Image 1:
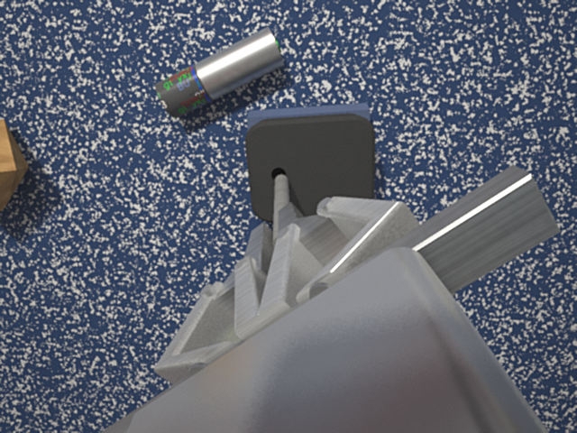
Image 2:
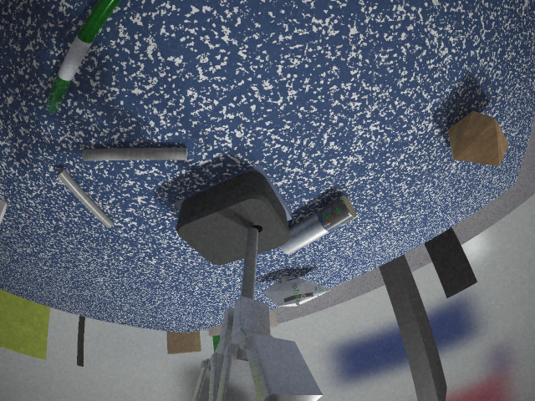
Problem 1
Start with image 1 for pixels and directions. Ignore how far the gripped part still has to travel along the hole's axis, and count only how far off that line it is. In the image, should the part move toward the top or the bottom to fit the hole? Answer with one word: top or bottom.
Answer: top
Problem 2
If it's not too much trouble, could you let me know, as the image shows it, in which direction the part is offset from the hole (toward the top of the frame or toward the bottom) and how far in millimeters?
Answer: Toward the bottom of the frame, 2.5 mm
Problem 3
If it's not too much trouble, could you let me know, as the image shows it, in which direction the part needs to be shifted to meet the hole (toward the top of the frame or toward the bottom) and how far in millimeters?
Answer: Toward the top of the frame, 2.5 mm
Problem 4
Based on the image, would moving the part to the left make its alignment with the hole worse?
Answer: No
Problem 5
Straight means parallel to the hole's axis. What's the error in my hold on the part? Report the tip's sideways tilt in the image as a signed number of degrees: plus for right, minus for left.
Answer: -3°
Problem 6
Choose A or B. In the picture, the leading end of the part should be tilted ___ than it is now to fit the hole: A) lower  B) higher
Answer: A
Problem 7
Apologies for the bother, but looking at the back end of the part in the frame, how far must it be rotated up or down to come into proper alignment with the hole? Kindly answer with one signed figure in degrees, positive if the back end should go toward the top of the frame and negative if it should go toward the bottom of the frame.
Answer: +6°
